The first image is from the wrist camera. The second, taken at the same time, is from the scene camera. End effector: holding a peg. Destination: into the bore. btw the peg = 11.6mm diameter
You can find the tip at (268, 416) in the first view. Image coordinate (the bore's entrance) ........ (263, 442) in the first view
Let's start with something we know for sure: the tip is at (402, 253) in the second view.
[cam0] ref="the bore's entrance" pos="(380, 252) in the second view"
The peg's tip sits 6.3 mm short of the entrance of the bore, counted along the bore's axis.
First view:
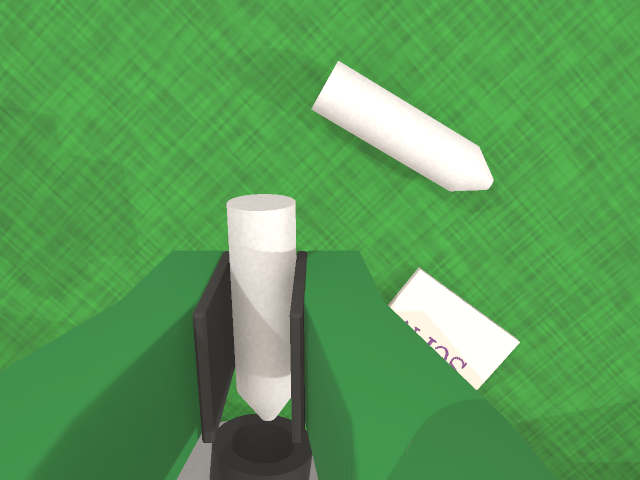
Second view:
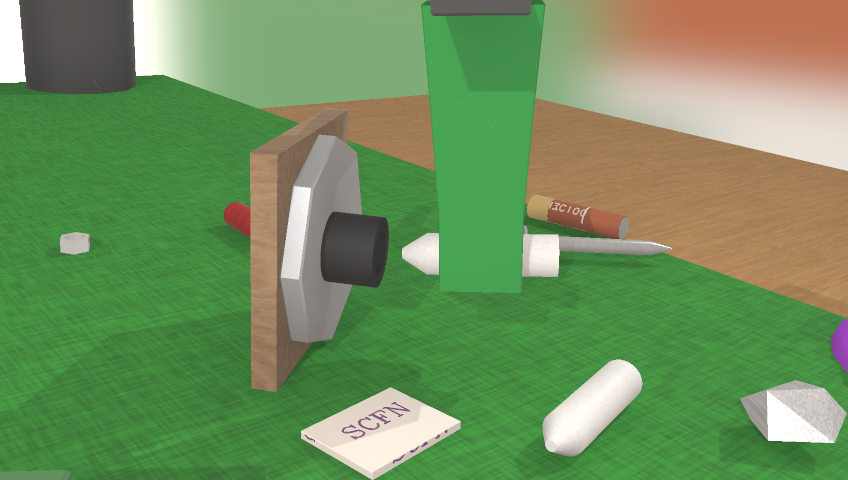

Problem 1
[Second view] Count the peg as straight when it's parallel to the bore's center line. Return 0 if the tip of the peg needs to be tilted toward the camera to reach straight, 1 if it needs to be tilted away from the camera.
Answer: 1
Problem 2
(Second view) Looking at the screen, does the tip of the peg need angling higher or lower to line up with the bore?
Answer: Higher
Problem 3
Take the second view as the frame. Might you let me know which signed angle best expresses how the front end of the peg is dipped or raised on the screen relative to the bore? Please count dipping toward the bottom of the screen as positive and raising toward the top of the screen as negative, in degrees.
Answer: +6°
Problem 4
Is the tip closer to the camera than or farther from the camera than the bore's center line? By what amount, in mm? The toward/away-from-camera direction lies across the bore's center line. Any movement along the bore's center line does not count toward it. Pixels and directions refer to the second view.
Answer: 1 mm closer
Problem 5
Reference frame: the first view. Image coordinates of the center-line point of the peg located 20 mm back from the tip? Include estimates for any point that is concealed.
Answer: (265, 322)
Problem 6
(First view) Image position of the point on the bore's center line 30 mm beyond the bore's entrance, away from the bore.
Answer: (277, 299)
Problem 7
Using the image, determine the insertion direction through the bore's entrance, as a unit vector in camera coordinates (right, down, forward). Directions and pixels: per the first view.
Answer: [-0.11, 0.96, 0.24]
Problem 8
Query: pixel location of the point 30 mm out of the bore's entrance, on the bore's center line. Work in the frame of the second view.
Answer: (487, 265)
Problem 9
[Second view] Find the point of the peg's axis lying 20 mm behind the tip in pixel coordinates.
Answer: (474, 254)
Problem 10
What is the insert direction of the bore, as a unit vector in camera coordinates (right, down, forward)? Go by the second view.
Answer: [-0.98, -0.11, 0.16]
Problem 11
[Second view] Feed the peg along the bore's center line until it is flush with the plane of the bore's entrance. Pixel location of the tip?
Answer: (380, 250)
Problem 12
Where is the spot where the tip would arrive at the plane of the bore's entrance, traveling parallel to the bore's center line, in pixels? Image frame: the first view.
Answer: (265, 444)
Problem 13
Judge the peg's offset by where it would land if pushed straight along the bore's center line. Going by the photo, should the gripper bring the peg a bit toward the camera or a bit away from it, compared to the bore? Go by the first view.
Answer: A bit away from the camera, 1 mm.
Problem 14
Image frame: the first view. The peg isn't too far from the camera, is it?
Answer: No, it isn't.
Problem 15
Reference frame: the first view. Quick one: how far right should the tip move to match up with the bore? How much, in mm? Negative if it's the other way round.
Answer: -1
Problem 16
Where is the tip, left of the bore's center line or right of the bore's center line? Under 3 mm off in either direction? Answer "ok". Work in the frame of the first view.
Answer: ok
